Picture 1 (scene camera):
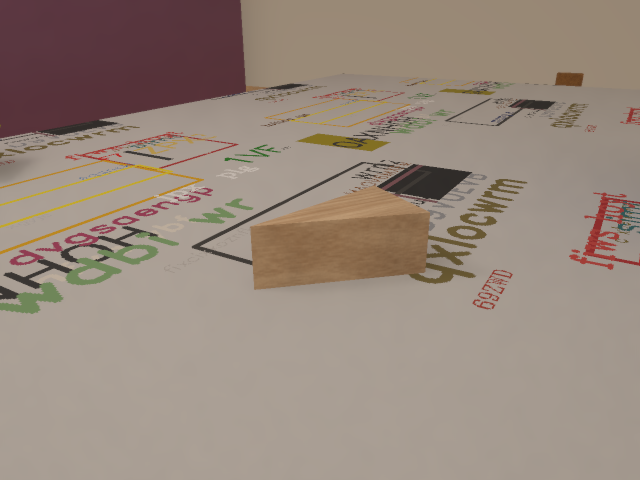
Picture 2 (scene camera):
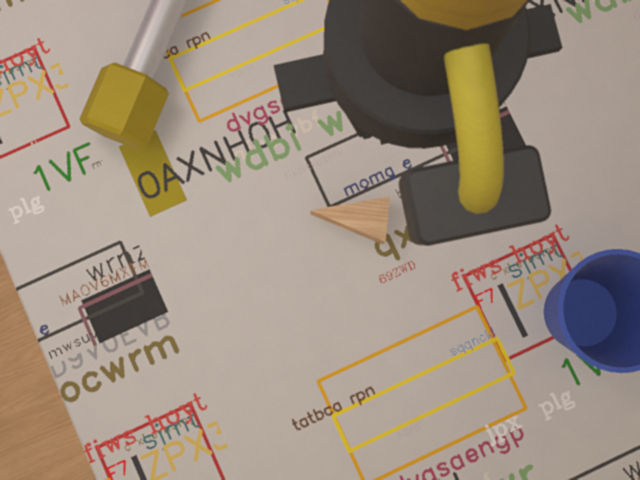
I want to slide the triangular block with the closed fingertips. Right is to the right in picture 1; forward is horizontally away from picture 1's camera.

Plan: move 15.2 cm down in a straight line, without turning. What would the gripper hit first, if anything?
Nothing
